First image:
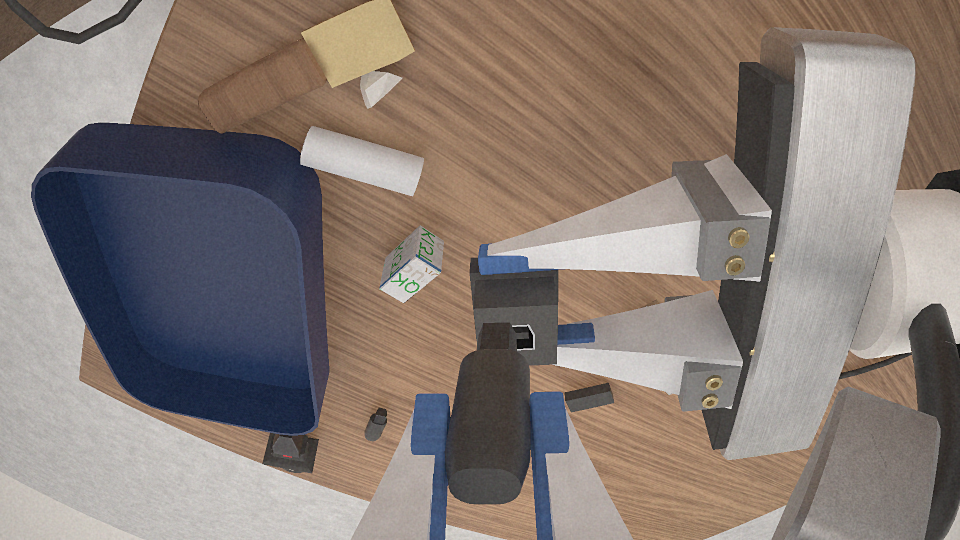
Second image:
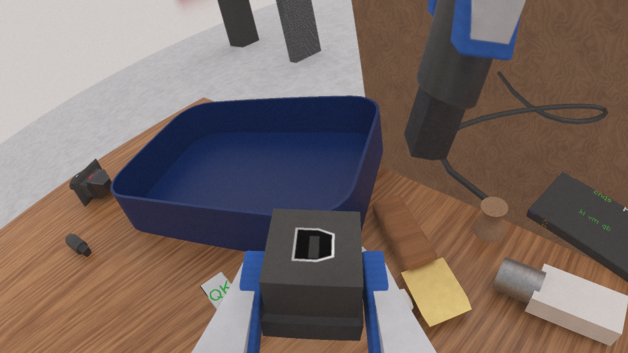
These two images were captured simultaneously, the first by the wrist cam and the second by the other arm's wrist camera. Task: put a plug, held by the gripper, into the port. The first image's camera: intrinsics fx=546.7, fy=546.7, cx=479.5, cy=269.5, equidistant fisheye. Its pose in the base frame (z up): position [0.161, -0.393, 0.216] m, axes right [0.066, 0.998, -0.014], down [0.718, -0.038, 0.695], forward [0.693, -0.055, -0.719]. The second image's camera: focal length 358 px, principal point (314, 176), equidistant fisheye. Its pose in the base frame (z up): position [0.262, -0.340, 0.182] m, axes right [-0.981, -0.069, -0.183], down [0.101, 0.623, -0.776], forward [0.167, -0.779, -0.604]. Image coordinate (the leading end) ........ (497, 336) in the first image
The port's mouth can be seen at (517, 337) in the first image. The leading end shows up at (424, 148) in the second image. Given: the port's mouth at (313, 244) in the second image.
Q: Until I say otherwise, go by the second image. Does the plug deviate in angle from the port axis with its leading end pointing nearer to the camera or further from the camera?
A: Nearer
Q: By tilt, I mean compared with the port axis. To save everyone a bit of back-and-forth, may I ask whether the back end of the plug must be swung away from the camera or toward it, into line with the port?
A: Toward
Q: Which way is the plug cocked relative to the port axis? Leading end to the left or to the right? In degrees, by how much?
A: Left, 8 degrees
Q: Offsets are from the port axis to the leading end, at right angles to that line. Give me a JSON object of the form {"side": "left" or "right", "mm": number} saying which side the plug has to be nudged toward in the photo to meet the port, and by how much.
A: {"side": "left", "mm": 20.2}
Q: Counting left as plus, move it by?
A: 20.2 mm
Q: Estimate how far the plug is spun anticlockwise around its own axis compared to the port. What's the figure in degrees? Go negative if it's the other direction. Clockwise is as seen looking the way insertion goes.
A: 0
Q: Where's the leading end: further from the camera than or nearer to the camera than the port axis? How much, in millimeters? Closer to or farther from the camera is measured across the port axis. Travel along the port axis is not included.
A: Further, 6.9 mm
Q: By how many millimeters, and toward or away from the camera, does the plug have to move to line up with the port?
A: 6.9 mm toward the camera.
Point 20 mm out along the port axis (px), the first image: (519, 391)
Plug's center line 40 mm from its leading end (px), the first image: (485, 473)
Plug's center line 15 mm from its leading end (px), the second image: (450, 76)
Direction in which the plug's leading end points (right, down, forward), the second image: [-0.15, 0.79, 0.60]
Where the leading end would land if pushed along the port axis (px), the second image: (405, 233)
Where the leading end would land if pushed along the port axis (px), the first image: (497, 274)
